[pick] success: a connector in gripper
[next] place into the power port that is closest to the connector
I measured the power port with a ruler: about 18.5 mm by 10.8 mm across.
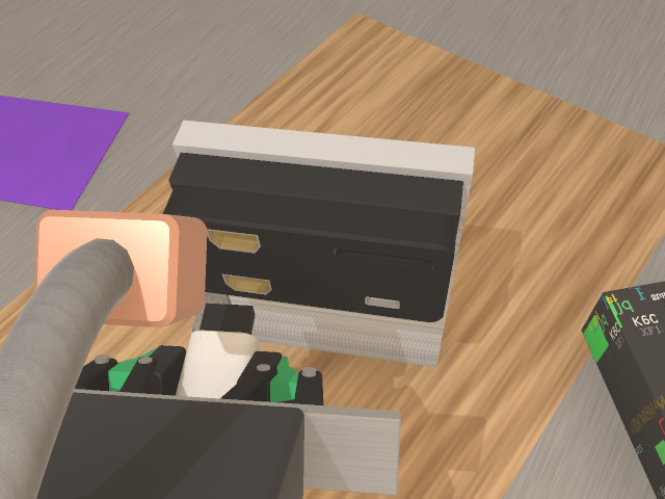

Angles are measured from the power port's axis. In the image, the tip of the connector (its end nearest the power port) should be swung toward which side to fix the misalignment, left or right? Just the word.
right
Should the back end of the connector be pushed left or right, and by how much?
Left, 4°
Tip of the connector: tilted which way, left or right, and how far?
4° to the left
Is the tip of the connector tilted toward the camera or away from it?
away
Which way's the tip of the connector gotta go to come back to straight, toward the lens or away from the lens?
Toward
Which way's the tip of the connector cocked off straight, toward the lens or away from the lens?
Away
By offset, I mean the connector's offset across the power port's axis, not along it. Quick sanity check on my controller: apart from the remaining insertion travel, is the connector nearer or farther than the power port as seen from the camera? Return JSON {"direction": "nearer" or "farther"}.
{"direction": "nearer"}
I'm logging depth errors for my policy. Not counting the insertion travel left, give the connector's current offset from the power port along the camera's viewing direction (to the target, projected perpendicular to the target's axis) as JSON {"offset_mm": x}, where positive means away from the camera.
{"offset_mm": -8.8}
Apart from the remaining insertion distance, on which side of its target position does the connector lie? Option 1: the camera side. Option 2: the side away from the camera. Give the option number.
1
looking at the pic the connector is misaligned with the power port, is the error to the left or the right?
to the left
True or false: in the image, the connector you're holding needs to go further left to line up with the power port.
False
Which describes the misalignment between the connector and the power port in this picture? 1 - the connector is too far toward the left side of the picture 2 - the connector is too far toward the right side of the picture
1
